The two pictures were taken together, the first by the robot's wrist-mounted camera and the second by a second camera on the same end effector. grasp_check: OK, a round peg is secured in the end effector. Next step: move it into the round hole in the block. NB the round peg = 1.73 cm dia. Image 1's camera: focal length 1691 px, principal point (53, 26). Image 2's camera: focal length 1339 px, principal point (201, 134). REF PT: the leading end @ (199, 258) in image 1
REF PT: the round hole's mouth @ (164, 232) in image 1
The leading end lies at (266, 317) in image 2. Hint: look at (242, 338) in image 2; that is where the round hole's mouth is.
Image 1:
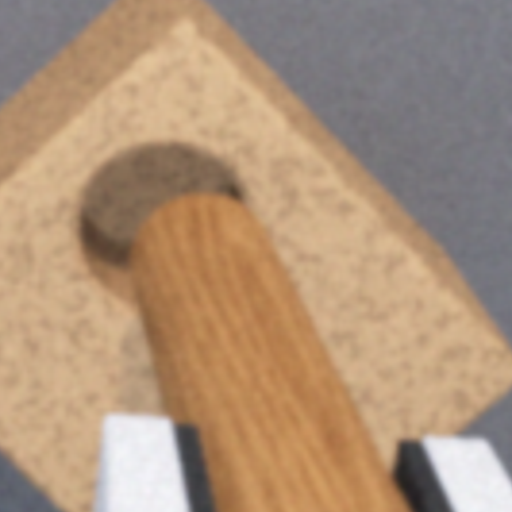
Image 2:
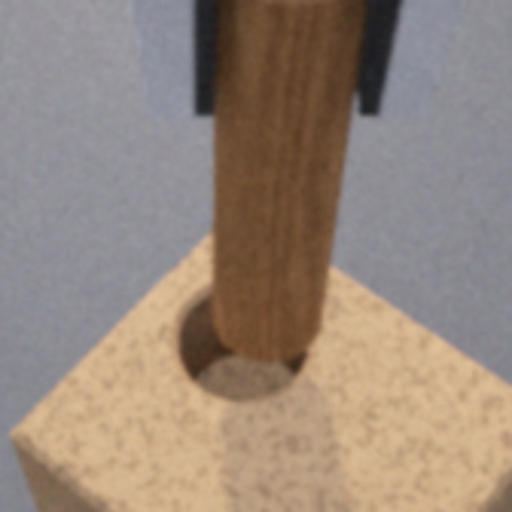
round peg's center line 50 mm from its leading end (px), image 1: (272, 451)
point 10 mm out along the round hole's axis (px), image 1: (169, 258)
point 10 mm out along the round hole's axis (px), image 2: (241, 306)
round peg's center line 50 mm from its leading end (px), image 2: (282, 119)
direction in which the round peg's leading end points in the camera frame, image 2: [0.00, 0.60, 0.80]
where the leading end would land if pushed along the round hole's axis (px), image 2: (267, 340)
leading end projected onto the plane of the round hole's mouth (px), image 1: (195, 239)

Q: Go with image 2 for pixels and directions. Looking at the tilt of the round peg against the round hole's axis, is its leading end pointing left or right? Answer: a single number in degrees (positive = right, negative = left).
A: -3.0

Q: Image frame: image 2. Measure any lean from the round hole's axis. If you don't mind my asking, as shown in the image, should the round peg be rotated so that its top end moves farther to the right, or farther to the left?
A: Its top end should move 3.0° farther to the left.

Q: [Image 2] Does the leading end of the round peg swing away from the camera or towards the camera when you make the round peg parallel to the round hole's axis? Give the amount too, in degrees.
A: towards, 1.2°

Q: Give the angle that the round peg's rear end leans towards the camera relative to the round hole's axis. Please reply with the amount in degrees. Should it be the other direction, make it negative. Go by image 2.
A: 1.2

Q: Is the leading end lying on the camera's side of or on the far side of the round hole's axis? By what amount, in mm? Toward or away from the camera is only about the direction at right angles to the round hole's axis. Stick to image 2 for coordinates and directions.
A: camera's side, 1 mm

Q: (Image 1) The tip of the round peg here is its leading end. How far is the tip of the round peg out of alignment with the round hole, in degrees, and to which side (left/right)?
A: 2.5 degrees, left

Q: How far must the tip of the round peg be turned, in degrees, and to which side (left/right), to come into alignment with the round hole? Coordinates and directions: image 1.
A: 2.5 degrees, right
